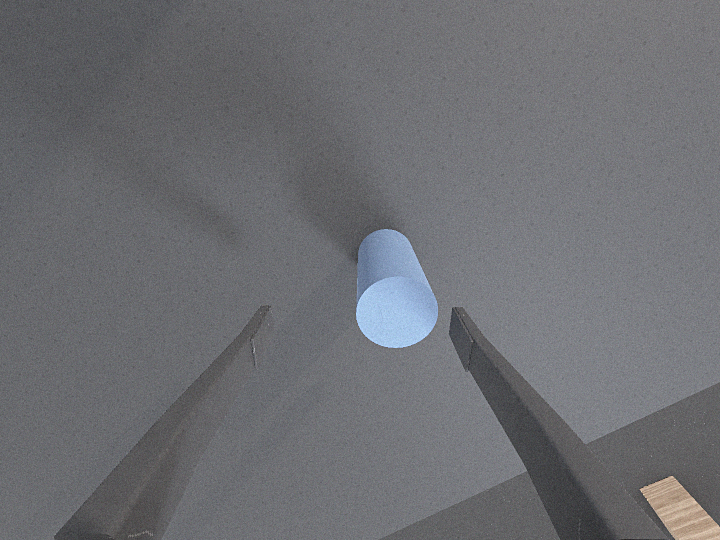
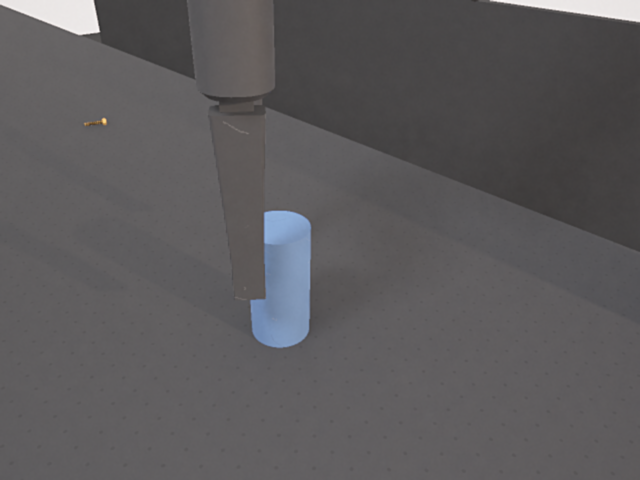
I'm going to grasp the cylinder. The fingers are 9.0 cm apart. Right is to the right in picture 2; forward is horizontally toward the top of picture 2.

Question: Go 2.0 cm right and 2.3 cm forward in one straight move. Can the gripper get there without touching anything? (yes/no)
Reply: no
